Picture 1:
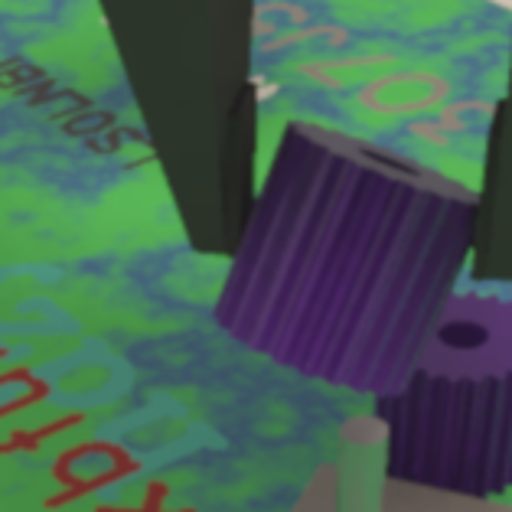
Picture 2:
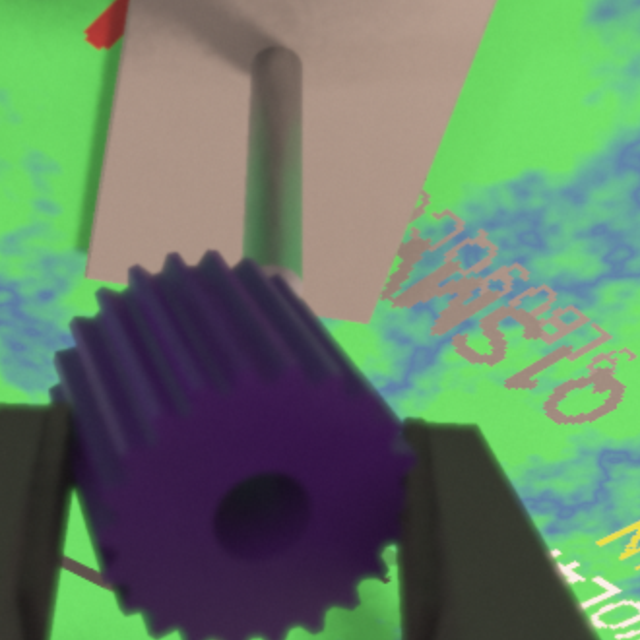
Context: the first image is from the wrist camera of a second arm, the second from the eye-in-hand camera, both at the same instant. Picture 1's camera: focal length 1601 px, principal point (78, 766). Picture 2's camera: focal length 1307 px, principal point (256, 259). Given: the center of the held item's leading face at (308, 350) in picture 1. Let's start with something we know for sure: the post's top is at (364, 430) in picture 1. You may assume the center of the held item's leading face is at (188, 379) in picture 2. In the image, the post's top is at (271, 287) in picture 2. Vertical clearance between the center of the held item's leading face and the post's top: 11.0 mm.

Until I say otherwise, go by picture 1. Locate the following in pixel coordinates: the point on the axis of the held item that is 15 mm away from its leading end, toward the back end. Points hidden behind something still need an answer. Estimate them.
(361, 226)
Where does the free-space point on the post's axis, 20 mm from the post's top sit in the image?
(375, 283)
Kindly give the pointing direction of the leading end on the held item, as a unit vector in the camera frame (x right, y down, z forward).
[-0.33, 0.81, 0.49]
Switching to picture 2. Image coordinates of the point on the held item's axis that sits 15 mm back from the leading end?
(235, 466)
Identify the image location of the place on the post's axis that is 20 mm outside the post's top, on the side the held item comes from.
(267, 459)
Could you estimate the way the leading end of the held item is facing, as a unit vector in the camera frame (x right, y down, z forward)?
[-0.29, -0.37, 0.88]
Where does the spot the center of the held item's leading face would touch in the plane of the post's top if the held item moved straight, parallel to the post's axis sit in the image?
(196, 290)
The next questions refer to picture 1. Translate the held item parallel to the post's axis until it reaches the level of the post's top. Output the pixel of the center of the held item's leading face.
(305, 427)
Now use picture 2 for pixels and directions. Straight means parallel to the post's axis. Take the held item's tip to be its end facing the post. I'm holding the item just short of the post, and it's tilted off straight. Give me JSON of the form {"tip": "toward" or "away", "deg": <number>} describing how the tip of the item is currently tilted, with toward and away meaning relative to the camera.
{"tip": "away", "deg": 23}
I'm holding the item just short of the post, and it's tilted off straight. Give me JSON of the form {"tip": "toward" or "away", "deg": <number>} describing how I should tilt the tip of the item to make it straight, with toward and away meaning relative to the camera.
{"tip": "toward", "deg": 23}
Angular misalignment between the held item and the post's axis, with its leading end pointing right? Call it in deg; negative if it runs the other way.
-17
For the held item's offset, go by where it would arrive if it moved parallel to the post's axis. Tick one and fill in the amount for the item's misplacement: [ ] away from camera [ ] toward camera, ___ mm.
Away from camera, 0.9 mm
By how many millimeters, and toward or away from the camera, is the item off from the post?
0.9 mm away from the camera.
